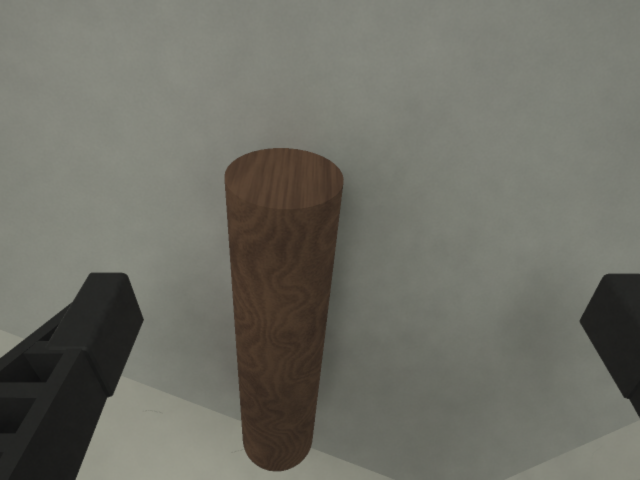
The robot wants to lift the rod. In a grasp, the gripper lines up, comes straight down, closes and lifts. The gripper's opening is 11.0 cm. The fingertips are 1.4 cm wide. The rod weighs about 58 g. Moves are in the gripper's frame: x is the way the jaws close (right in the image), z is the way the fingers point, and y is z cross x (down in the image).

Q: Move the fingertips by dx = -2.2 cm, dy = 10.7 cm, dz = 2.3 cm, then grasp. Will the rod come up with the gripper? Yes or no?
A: Yes

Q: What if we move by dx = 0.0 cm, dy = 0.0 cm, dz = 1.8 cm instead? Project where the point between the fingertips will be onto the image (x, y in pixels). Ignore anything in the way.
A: (358, 251)

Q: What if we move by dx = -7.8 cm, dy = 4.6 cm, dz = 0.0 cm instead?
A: (101, 403)
